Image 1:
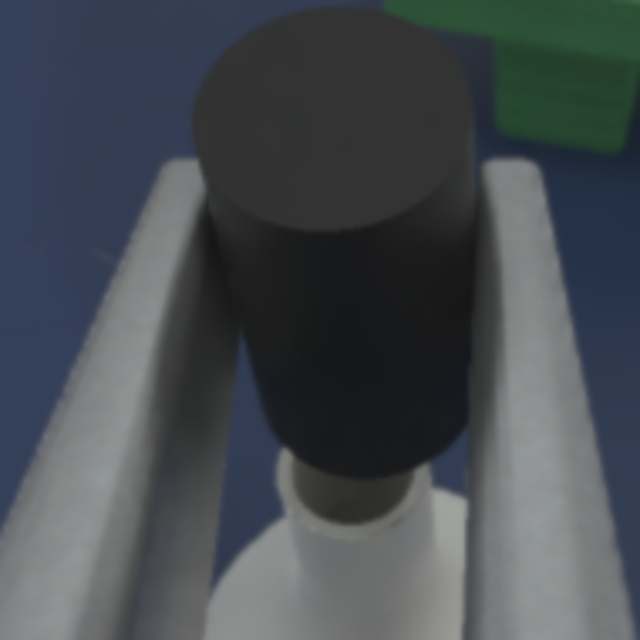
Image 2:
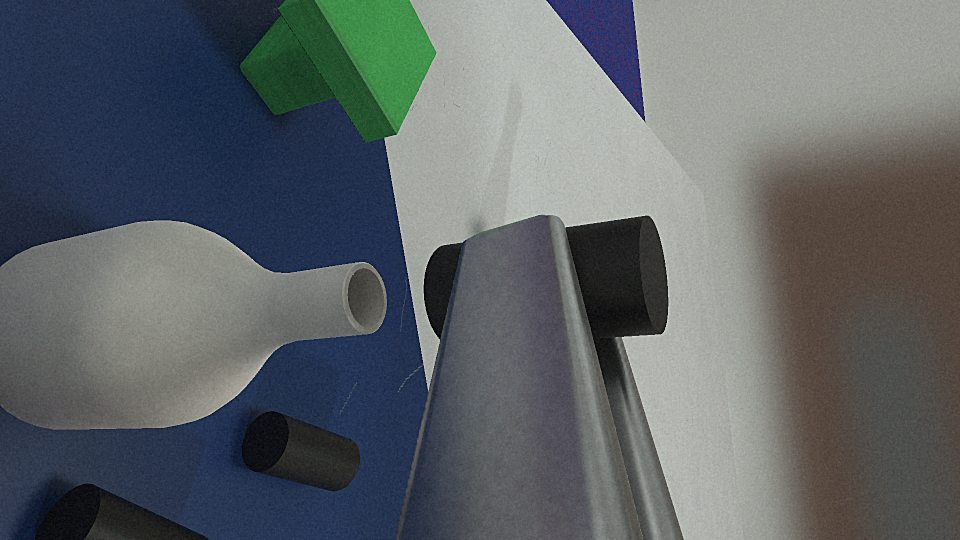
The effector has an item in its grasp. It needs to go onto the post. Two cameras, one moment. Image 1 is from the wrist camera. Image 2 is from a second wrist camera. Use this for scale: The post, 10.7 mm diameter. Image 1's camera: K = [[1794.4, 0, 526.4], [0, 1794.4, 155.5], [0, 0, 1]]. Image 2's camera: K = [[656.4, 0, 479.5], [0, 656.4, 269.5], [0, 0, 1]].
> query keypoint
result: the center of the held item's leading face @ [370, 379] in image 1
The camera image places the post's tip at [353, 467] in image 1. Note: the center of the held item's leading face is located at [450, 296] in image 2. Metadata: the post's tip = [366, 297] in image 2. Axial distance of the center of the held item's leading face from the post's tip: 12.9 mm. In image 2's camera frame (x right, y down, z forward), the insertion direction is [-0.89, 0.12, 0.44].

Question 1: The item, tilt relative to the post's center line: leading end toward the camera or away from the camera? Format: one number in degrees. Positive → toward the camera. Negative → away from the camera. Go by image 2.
0
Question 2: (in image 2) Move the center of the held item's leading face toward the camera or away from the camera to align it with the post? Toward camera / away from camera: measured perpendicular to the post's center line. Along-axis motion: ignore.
toward
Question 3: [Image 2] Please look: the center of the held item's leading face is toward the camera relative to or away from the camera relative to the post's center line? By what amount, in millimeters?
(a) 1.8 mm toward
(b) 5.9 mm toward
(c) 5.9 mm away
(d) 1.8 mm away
d
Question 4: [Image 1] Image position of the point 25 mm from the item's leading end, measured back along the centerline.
[337, 153]
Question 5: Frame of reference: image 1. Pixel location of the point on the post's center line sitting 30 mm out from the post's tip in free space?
[312, 229]
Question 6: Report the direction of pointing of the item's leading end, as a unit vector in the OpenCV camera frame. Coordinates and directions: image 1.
[0.00, 0.58, 0.81]
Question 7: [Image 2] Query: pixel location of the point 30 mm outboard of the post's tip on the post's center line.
[559, 273]
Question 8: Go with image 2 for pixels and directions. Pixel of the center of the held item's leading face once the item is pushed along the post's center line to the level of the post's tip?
[374, 304]
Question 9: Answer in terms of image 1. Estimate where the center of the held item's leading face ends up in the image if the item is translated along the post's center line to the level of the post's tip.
[383, 469]
